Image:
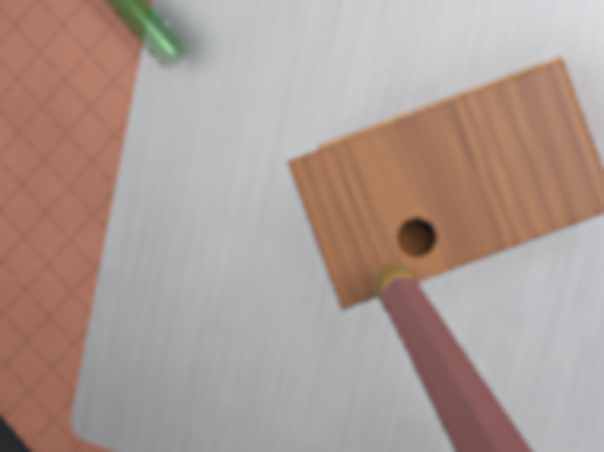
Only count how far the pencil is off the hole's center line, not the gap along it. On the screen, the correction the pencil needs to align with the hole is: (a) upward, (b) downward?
(a) upward

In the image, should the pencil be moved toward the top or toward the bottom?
Top

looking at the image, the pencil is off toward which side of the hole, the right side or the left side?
the left side

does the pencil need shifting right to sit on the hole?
yes

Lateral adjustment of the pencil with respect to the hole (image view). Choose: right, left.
Right

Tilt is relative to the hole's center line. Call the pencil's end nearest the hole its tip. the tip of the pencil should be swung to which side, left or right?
right

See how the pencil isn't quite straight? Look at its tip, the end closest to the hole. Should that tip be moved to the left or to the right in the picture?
Right

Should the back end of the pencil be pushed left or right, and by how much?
Left, 18.0°
